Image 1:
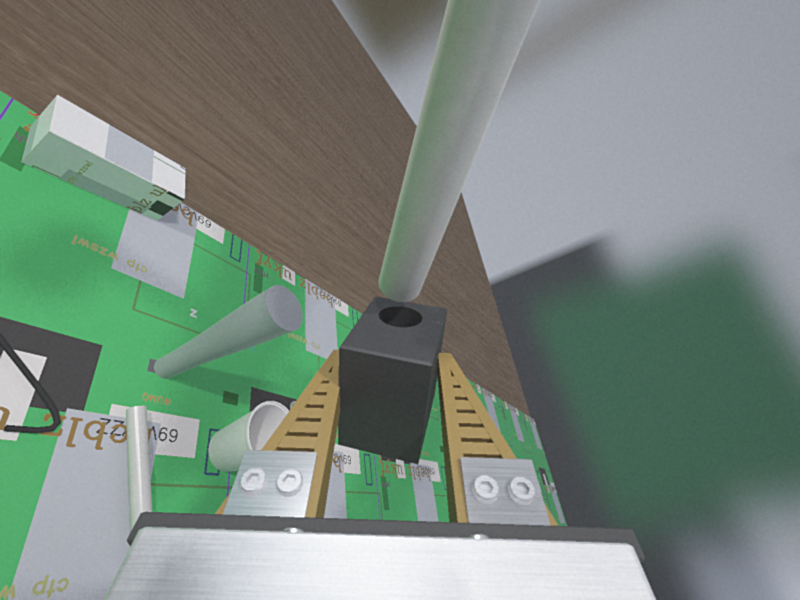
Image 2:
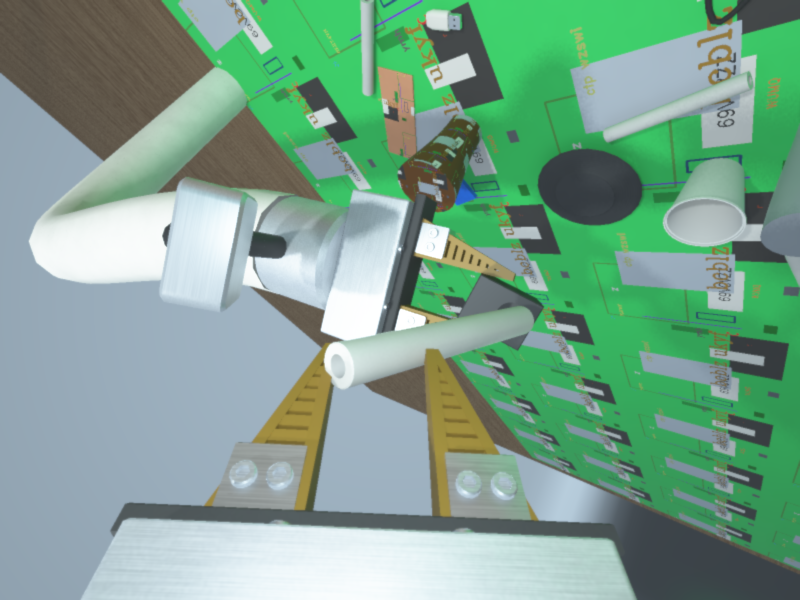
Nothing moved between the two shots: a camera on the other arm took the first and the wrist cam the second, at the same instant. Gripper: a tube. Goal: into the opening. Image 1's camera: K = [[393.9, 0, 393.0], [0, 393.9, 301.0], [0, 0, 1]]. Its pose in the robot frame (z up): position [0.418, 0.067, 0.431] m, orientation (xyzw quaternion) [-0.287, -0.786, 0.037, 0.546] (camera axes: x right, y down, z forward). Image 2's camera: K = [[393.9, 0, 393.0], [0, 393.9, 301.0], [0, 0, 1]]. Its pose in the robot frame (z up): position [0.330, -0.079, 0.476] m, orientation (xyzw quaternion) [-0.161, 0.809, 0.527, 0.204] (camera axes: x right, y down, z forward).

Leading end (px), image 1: x=399, y=284
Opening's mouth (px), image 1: x=400, y=316
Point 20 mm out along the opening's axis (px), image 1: x=405, y=257
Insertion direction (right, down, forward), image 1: [-0.07, 0.90, 0.44]
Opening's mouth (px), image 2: x=510, y=316
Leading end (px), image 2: x=520, y=320
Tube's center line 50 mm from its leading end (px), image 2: x=458, y=335
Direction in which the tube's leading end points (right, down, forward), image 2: [0.71, -0.09, 0.70]
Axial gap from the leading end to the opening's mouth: 9.4 mm
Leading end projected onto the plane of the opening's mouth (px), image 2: x=519, y=317
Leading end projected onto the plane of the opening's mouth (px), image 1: x=397, y=310

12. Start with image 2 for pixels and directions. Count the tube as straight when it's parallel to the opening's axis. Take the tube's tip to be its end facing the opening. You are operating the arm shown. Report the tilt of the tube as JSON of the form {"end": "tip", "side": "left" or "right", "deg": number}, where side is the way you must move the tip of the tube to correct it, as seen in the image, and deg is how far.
{"end": "tip", "side": "left", "deg": 31}

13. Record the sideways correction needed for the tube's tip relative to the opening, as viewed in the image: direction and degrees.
Left, 31°
